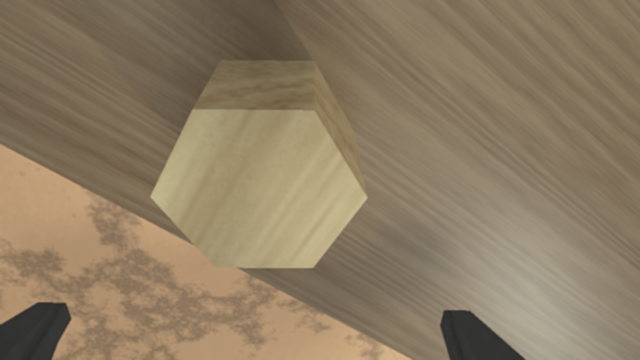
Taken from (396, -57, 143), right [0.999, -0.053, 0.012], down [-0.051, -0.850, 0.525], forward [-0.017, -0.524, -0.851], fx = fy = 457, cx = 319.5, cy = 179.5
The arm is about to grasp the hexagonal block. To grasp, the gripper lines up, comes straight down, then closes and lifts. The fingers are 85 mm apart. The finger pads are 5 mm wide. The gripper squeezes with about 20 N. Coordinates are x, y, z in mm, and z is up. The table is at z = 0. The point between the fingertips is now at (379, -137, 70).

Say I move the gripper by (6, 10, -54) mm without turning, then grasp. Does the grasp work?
Yes.

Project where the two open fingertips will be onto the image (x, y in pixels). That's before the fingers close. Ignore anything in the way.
(155, 156) and (422, 164)

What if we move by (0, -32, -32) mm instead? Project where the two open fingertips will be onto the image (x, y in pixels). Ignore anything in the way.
(148, 302) and (409, 307)

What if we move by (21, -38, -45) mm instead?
(222, 284) and (459, 289)
